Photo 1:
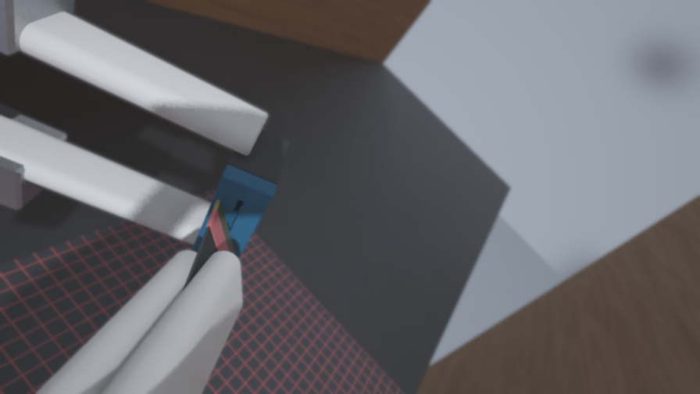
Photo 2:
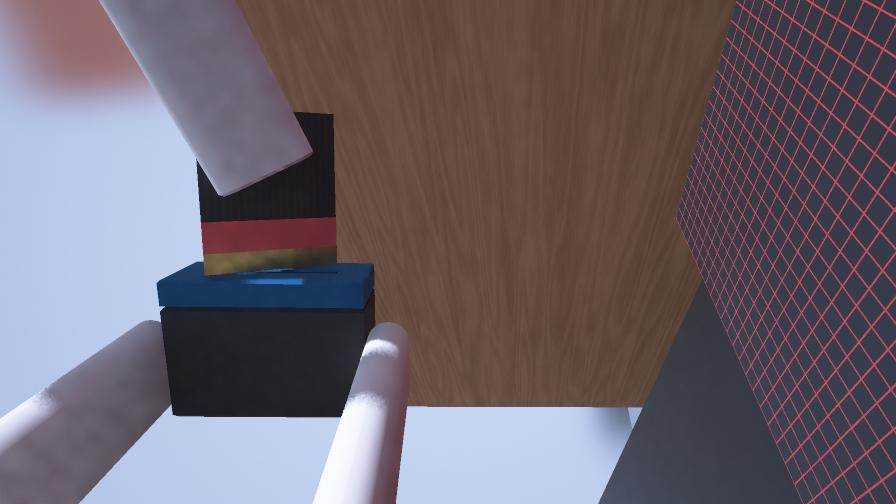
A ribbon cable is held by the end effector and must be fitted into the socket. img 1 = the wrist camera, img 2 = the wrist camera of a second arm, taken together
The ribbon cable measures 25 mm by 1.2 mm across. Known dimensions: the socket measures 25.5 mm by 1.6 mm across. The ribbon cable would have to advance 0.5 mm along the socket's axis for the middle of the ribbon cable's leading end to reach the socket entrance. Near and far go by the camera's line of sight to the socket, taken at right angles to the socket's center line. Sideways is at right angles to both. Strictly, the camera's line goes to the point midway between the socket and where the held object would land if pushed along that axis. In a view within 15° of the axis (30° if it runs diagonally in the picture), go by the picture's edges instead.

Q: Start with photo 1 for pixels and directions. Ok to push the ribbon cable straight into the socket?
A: Not yet. Swing the ribbon cable's back end 2 degrees left, pivoting on its leading end. Twist it 27 degrees clockwise, as seen from its back end. Then guide it straight in.
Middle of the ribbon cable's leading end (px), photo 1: (227, 230)
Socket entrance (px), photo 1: (227, 229)
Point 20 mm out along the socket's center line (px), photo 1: (205, 284)
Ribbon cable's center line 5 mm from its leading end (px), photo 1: (222, 243)
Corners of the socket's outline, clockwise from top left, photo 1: (238, 200), (243, 202), (218, 253), (213, 252)
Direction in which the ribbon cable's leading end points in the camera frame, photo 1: [0.00, -0.66, 0.75]
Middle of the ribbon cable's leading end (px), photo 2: (274, 268)
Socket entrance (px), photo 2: (273, 271)
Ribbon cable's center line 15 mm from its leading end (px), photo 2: (271, 193)
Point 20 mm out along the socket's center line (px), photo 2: (266, 170)
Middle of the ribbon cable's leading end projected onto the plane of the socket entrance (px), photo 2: (274, 271)
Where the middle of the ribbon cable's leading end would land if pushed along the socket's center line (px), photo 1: (227, 229)
